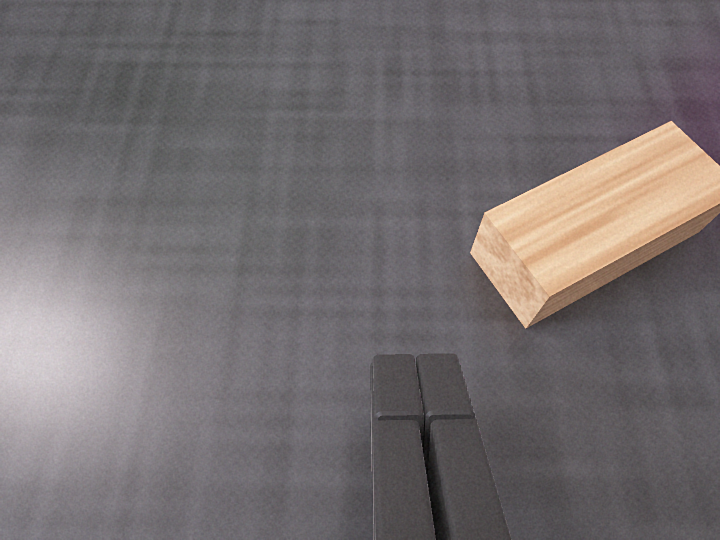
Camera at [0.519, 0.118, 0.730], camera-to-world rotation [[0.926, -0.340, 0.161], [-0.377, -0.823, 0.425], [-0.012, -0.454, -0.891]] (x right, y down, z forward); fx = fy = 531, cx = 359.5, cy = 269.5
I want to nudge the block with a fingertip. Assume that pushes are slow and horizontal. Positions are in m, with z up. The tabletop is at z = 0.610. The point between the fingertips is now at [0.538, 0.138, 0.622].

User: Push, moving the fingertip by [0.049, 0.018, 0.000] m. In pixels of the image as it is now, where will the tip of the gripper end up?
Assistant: [571, 247]

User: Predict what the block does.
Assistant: It slides along with almost no turn.

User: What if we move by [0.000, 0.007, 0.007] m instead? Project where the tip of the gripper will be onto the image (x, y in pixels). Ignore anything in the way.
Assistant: [401, 358]
